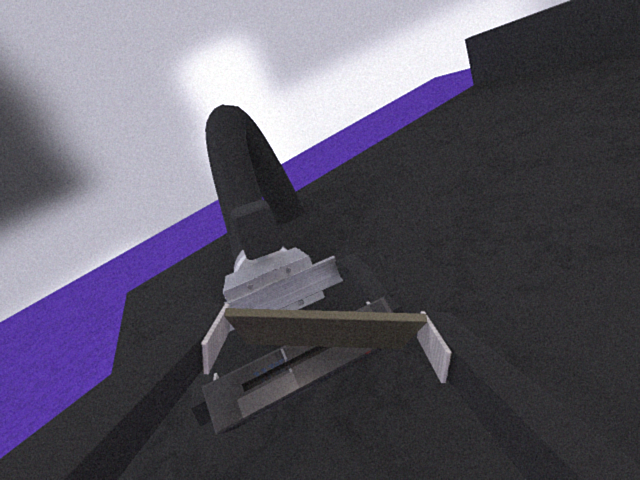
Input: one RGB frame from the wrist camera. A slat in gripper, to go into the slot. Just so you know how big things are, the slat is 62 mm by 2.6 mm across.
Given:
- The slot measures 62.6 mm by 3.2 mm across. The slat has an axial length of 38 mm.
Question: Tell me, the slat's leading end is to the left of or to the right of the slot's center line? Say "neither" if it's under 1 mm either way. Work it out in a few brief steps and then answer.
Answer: Leading end at (323, 343), slot at (314, 351)
Gap along the axis ≈ 5.3 mm
Pushed straight in, it lands at (323, 345)
Its miss has a component of 8.8 px to the right
Scale that way ≈ 2.39 px/mm
Offset = 8.8 / 2.39 = 3.7 mm
Answer: Right
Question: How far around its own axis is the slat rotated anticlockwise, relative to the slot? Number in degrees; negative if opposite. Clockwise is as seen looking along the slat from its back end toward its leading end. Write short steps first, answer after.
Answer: Across its leading end, its midline runs from (247, 341) to (400, 345)
Matched to the slot, that would run from (251, 380) to (388, 310)
So it's rolled about 28° clockwise
Answer: -28
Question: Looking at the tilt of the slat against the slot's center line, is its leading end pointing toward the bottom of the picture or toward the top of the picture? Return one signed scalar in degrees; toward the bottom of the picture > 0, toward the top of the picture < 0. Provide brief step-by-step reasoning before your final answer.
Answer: Leading end at (323, 343)
30 mm back along its center line: (325, 322)
If it were straight, that would be at (328, 327)
The difference has a component of 5.4 px toward the top of the picture
At about 3.1 px/mm, that's 5.4 / 3.1 = 1.7 mm
Its back end leans asin(1.7 / 30) = 3° that way, so its leading end points toward the bottom of the picture
Answer: +3
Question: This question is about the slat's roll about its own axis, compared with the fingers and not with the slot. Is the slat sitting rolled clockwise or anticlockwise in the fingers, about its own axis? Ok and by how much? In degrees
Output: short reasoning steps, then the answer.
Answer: Across its leading end, its midline runs from (247, 341) to (400, 345)
Square in the fingers, that would run from (247, 341) to (400, 345)
So it's rolled about 0°
Answer: 0°
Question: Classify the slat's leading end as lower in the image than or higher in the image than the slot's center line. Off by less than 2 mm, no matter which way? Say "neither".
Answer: Higher
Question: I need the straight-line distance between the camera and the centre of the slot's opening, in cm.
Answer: 14.4 cm
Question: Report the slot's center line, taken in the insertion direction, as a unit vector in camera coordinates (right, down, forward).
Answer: [-0.04, 0.46, 0.89]
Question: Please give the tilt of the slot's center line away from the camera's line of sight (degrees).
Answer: 8°
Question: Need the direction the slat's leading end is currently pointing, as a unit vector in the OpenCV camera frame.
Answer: [0.00, 0.51, 0.86]
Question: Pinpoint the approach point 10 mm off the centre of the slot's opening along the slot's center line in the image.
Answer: (314, 347)
